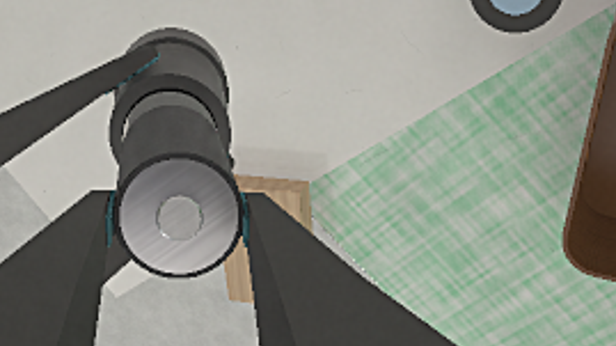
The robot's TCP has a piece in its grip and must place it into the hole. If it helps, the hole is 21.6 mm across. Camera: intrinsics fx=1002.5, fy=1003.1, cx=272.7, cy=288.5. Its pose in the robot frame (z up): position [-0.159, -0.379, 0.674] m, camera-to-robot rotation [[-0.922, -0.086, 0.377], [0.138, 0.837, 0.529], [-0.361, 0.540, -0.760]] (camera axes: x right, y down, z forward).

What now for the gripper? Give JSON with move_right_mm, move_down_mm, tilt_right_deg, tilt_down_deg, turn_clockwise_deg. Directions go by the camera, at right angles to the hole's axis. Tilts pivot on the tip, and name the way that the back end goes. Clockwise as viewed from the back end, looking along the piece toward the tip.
{"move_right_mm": 0.0, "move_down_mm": 0.0, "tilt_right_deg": -2, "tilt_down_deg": 4, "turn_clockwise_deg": 0}
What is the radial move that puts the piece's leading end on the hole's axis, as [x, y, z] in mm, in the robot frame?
[0.0, 0.0, 0.0]
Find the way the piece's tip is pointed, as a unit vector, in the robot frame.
[0.49, 0.21, -0.85]
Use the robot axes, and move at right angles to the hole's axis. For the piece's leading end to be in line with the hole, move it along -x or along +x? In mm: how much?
0 mm
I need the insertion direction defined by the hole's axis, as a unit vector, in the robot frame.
[0.46, 0.16, -0.87]
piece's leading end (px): (170, 138)
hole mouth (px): (170, 135)
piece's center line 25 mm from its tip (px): (172, 160)
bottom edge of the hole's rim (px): (172, 180)
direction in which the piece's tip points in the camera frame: [-0.12, -0.32, 0.94]
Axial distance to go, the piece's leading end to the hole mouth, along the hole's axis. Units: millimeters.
Hard to tell when looking along the axis: probably 0 to 18 mm. A side view would settle it.
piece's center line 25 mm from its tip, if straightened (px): (169, 168)
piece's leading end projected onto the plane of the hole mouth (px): (170, 135)
